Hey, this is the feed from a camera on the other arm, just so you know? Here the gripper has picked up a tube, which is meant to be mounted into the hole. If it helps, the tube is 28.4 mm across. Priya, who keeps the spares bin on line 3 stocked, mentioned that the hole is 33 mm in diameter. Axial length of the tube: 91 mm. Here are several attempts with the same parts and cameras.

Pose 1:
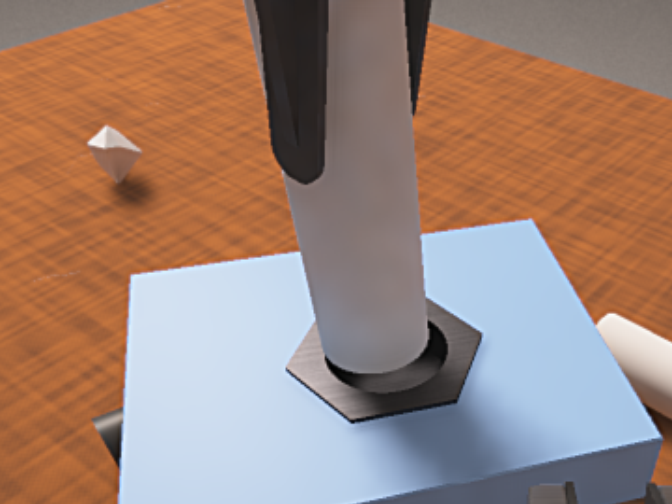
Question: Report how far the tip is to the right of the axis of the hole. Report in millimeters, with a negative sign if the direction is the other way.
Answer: -2.6
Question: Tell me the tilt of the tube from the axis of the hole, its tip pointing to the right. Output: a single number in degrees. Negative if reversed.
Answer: 1
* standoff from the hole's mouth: 3.0 mm

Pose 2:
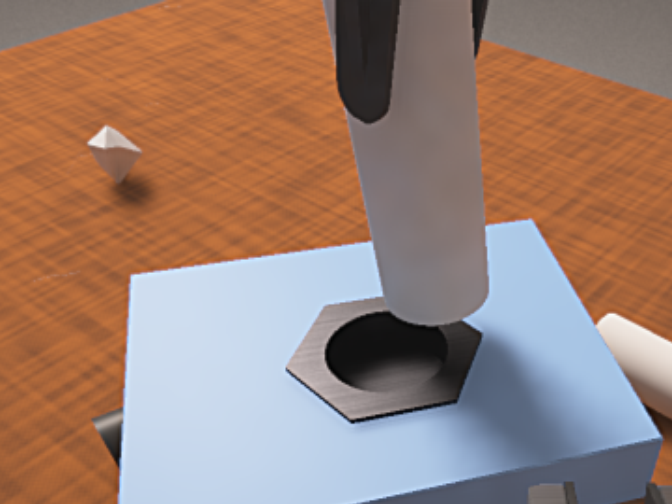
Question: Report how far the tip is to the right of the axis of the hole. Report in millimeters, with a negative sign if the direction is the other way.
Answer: 14.6
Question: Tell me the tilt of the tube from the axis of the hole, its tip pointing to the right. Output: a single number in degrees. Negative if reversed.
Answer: 4
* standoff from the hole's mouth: 11.3 mm
